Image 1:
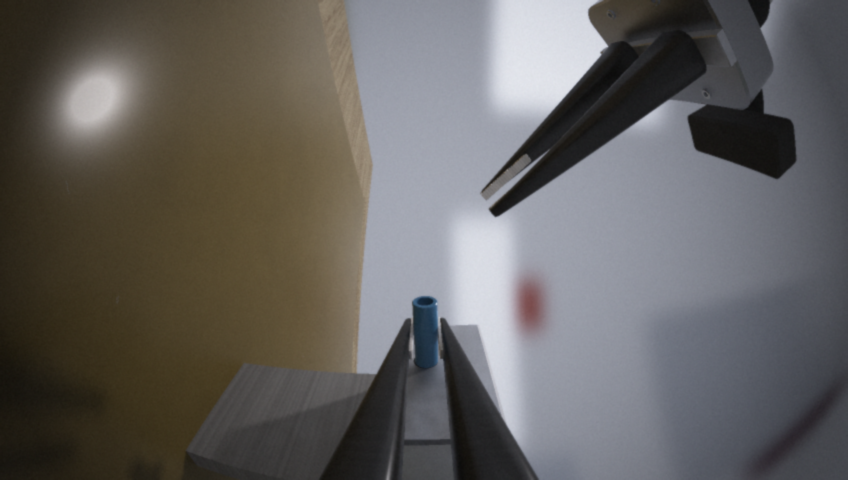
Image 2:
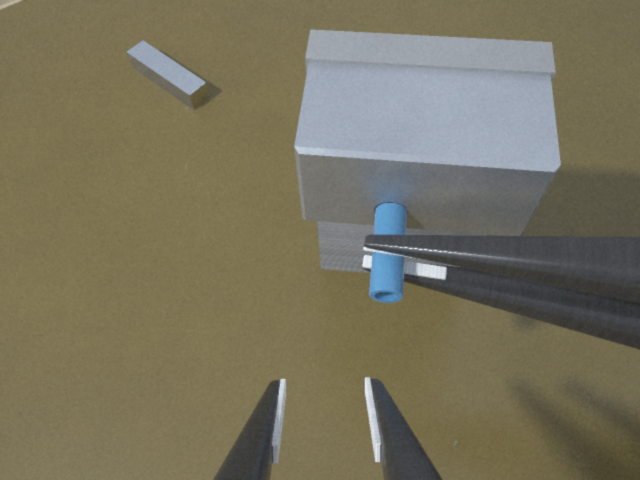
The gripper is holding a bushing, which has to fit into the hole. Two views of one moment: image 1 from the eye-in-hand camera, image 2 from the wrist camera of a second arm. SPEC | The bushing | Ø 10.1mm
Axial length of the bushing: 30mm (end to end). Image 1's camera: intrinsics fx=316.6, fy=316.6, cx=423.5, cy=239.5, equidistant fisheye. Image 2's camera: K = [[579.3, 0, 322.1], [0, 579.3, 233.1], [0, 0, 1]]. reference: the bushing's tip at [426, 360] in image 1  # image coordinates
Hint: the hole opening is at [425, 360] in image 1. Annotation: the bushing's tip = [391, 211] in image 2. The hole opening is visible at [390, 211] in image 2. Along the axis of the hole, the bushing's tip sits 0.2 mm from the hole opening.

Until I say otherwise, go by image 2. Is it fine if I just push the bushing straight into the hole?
Yes. It's lined up and straight, so guide it straight in.
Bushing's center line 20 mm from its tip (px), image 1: [425, 323]
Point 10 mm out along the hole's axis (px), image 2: [389, 237]
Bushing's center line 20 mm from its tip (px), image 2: [387, 266]
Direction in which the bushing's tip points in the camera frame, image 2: [0.11, -0.86, 0.49]
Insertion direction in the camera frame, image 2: [0.11, -0.86, 0.50]
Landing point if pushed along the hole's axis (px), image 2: [391, 210]
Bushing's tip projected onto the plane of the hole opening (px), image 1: [426, 360]
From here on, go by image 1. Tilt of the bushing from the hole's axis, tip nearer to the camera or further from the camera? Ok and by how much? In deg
0°
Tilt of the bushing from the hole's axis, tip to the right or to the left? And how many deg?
0°
